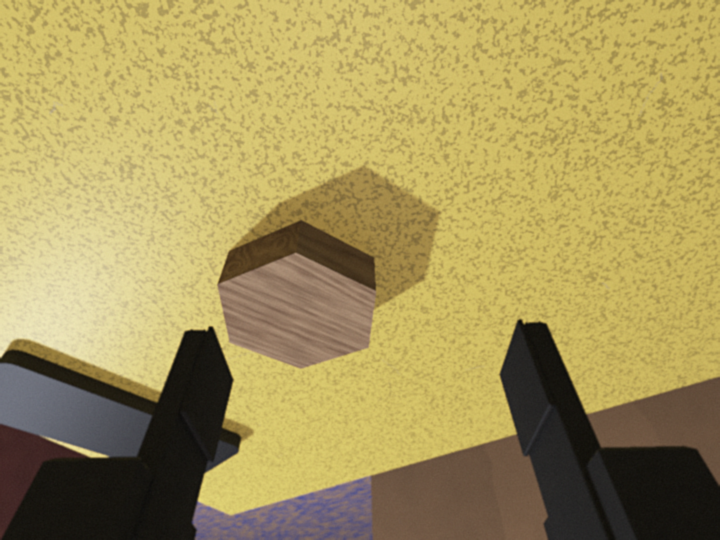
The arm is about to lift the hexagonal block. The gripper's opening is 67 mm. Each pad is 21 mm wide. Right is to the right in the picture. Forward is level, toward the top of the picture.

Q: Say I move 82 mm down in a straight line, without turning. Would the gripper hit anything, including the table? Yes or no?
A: No
